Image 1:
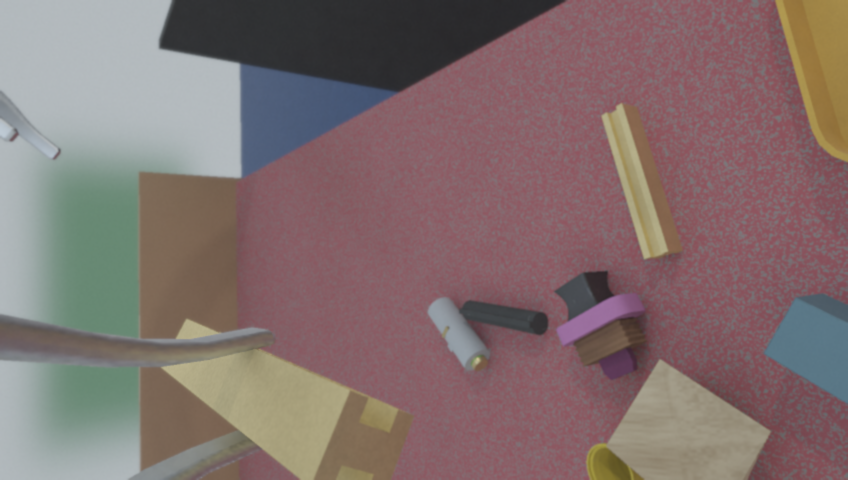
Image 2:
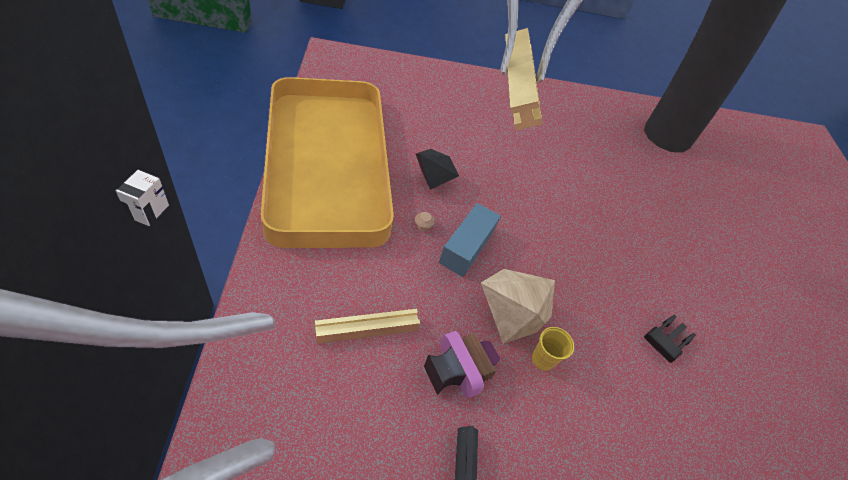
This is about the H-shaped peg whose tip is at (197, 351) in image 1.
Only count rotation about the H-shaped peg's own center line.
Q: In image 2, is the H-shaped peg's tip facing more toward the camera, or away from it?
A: Toward
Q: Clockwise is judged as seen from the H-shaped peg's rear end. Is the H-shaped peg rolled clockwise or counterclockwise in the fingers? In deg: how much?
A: 28 degrees clockwise
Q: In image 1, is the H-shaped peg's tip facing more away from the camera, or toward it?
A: Away
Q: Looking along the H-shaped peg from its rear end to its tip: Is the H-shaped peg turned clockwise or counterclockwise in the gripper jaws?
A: Clockwise
